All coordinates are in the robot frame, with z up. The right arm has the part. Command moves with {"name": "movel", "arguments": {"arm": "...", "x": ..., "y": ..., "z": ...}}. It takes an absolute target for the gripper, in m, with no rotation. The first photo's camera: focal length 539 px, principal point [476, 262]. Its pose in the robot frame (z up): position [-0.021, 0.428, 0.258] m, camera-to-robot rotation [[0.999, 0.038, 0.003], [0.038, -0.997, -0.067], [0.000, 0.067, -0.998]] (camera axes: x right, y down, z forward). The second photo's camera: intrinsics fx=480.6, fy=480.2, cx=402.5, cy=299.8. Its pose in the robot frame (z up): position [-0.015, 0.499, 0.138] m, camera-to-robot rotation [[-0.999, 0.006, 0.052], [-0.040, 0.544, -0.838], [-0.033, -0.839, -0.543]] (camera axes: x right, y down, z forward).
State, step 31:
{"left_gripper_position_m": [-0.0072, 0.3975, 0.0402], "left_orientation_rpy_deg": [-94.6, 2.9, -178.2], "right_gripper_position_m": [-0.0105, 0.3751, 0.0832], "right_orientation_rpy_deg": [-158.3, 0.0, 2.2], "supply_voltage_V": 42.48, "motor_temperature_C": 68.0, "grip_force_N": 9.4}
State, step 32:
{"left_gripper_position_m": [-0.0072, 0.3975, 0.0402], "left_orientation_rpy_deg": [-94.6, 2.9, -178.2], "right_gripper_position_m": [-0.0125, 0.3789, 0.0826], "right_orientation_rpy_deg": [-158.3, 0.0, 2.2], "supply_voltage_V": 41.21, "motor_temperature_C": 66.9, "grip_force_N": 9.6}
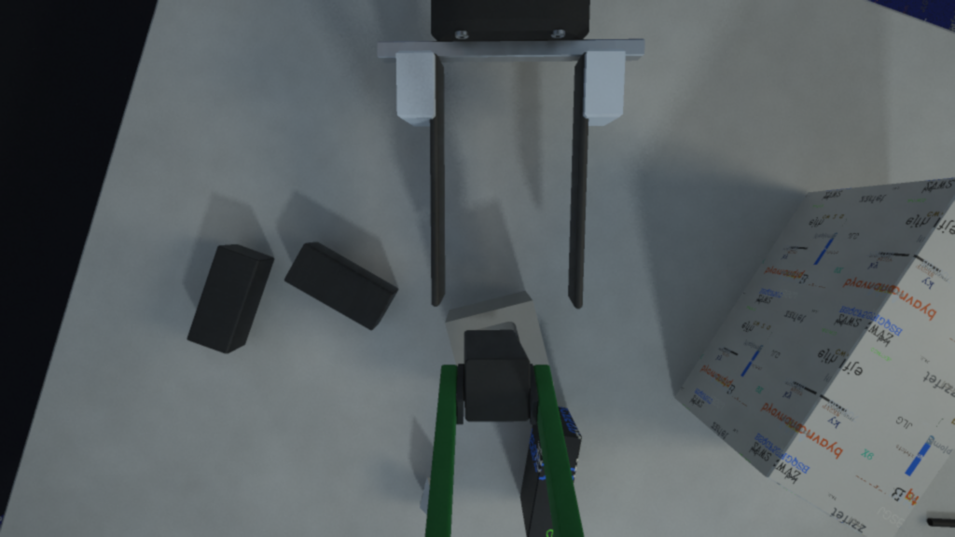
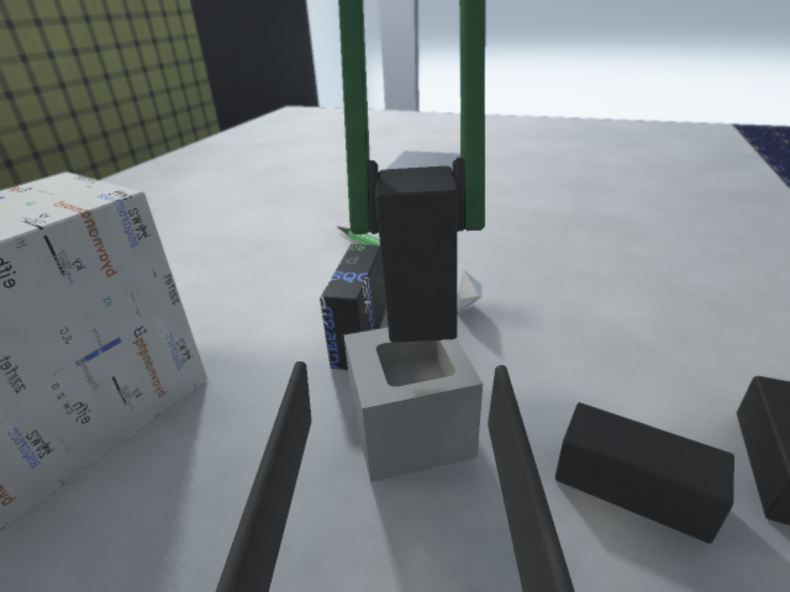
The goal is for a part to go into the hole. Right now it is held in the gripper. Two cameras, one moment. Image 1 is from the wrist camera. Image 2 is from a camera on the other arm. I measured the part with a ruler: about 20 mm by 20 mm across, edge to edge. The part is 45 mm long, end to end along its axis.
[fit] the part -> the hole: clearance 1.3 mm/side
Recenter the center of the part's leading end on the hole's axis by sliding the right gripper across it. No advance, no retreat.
{"name": "movel", "arguments": {"arm": "right", "x": -0.0096, "y": 0.3760, "z": 0.0826}}
